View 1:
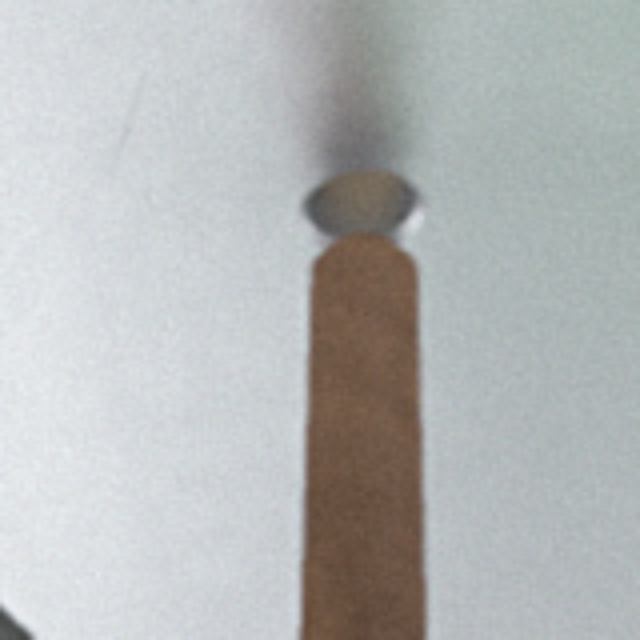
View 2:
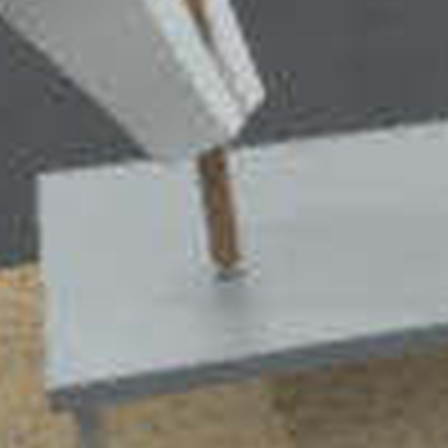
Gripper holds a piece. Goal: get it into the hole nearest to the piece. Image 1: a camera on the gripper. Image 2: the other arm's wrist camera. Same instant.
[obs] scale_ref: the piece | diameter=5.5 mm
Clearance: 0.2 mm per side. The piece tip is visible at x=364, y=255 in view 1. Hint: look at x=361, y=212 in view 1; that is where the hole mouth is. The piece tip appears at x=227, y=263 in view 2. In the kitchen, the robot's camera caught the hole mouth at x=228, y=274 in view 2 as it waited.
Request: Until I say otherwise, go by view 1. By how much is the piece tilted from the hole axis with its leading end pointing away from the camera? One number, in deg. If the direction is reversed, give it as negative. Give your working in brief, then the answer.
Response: Leading end at x=364, y=255
10 mm back along its center line: x=363, y=479
If it were straight, that would be at x=381, y=478
The difference has a component of 0.9 px towards the camera
At about 12.76 px/mm, that's 0.9 / 12.76 = 0.1 mm
Its tail end leans asin(0.1 / 10) = 1° that way, so its leading end points away from the camera
Final answer: 1

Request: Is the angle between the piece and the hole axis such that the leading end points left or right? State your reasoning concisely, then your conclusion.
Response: Leading end at x=364, y=255
10 mm back along its center line: x=363, y=479
If it were straight, that would be at x=381, y=478
The difference has a component of 17.4 px left
At about 22.22 px/mm, that's 17.4 / 22.22 = 0.8 mm
Its tail end leans asin(0.8 / 10) = 5° that way, so its leading end points right
Final answer: Right

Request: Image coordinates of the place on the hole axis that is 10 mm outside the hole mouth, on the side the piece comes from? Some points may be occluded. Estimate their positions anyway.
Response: x=378, y=425

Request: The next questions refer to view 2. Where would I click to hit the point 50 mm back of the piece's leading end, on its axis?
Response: x=188, y=5

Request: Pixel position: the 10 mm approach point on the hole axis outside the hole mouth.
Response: x=222, y=224

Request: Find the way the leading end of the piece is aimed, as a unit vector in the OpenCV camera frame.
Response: [0.04, 0.90, 0.43]

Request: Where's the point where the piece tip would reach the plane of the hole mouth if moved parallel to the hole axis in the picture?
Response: x=228, y=274

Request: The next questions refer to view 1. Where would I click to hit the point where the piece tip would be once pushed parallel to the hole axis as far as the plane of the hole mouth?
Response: x=361, y=212

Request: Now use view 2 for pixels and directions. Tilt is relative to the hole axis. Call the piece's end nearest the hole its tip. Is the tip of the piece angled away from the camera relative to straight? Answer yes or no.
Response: yes

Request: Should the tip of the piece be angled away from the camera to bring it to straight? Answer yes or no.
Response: no
